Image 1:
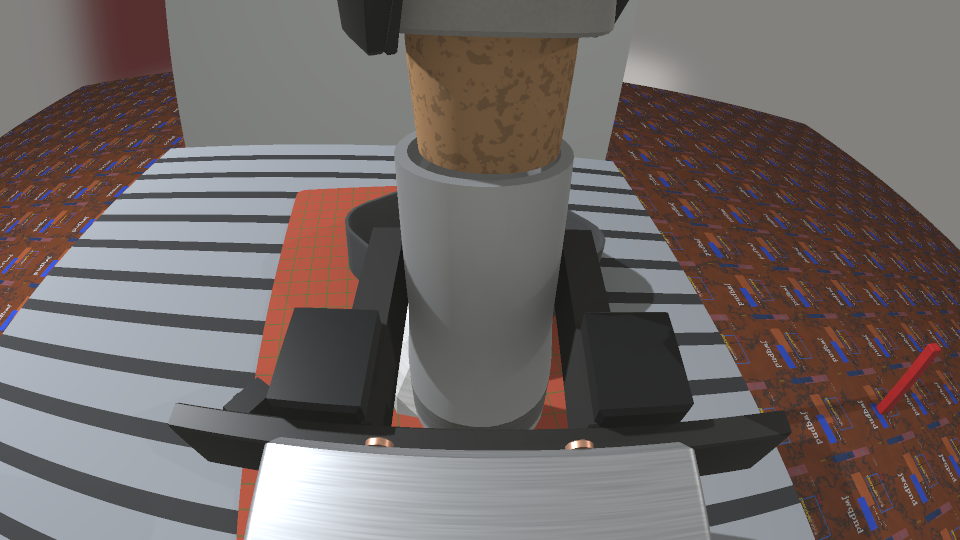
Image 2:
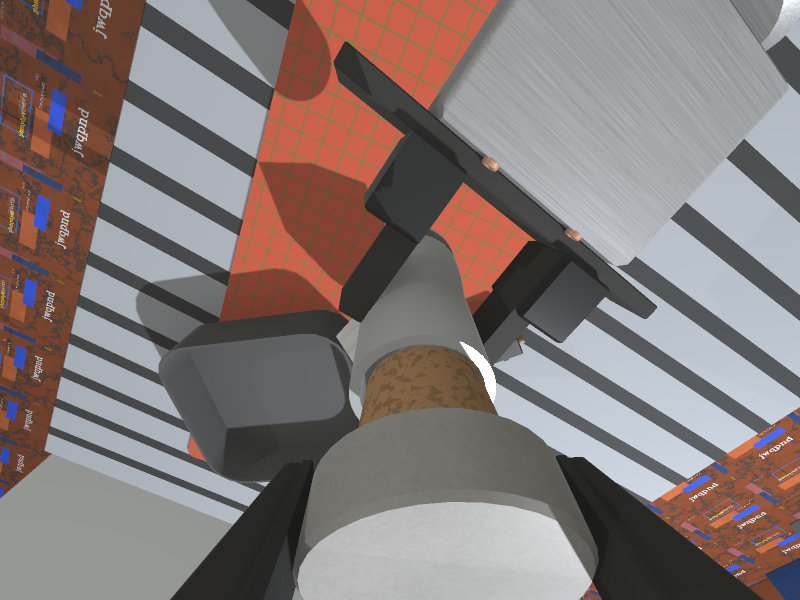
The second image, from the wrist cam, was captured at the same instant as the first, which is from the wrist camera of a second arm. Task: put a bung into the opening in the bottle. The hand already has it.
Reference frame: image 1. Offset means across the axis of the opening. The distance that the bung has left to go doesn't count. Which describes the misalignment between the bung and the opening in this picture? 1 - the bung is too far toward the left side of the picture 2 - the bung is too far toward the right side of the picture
2

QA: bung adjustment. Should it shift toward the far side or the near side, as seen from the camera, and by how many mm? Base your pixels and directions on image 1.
Far side, 2.1 mm
